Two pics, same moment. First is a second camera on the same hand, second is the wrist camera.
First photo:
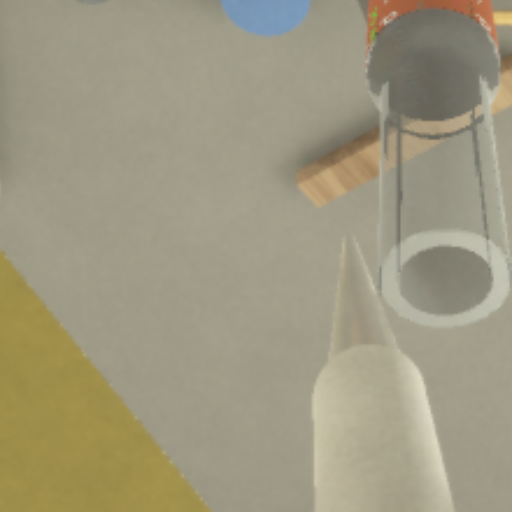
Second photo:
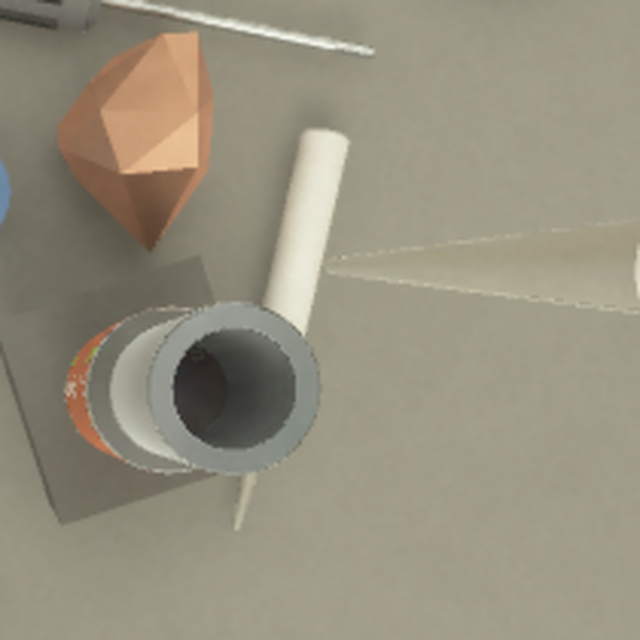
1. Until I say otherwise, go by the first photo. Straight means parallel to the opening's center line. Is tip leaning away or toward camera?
away
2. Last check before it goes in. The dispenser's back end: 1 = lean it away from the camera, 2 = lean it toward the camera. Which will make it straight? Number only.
1
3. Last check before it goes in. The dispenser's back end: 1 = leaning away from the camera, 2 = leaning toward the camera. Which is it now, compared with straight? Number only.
2
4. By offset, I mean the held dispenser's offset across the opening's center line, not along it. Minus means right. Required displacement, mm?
-16 mm
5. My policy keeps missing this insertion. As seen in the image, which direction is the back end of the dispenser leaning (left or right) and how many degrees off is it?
Right, 5 degrees
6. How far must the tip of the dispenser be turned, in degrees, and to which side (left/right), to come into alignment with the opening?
5 degrees, right
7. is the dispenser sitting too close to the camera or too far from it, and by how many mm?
too close to the camera, 12 mm
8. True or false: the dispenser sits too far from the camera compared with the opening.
False
